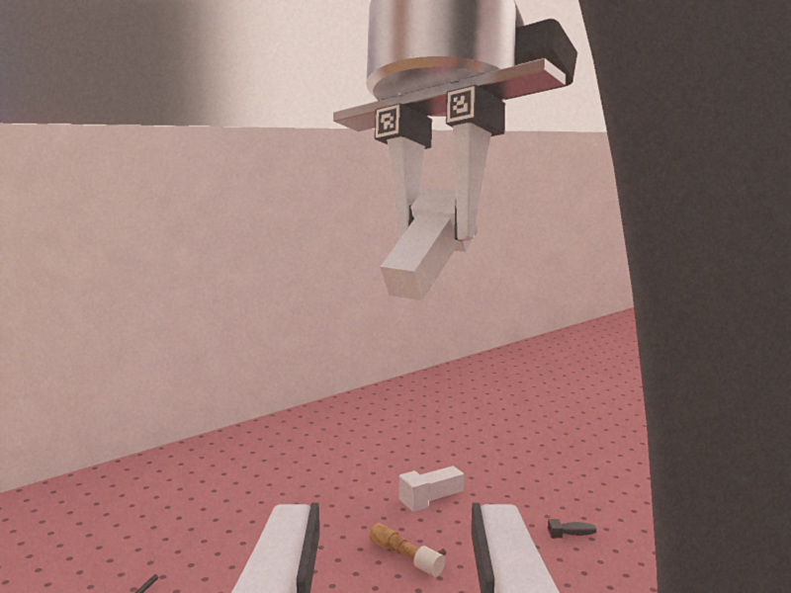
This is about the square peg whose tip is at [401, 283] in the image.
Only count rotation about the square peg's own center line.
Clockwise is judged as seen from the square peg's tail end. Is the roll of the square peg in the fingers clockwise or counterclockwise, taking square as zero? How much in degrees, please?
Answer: Counterclockwise, 13°
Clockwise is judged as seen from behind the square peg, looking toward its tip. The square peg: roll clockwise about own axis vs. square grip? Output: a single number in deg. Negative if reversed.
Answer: -13
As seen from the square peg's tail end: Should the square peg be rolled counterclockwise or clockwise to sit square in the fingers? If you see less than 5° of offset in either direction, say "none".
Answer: Clockwise
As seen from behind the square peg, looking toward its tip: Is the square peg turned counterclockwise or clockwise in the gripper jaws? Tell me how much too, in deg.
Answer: Counterclockwise, 13°
